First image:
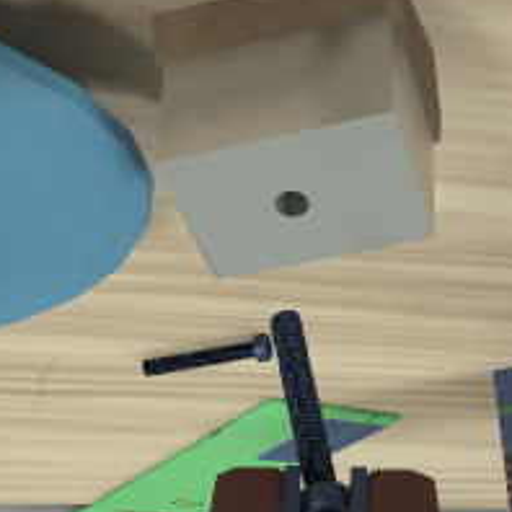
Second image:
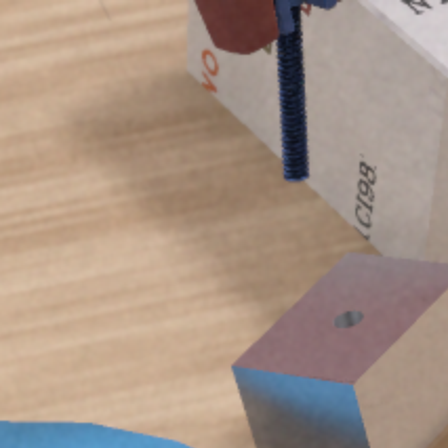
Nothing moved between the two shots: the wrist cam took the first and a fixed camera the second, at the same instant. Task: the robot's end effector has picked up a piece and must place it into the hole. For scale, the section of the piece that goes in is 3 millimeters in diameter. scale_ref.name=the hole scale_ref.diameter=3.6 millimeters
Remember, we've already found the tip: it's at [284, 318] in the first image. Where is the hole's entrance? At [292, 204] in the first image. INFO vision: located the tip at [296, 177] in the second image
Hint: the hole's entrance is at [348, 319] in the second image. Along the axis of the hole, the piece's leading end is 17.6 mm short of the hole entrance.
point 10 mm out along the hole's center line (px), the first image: [289, 277]
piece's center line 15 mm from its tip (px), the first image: [313, 452]
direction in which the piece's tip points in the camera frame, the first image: [-0.19, -0.85, 0.50]
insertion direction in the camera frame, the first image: [0.01, -0.83, 0.56]
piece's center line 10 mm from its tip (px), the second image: [291, 88]
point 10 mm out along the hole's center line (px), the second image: [328, 242]
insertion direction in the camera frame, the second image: [0.30, 0.72, 0.62]
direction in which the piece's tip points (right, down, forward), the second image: [0.11, 0.79, 0.60]
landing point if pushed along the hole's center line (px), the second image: [333, 313]
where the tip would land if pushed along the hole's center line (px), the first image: [290, 184]
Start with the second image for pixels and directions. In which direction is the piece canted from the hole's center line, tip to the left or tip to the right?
left
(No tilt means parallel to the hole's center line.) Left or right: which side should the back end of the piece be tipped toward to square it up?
Left
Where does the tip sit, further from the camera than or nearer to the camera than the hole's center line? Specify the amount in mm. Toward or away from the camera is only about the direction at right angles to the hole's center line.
2.2 mm further
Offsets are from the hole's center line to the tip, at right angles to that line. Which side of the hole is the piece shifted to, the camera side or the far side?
The far side, 2.2 mm.
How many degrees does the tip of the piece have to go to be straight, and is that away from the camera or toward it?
3°, away from the camera
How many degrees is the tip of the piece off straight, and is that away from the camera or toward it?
3°, toward the camera
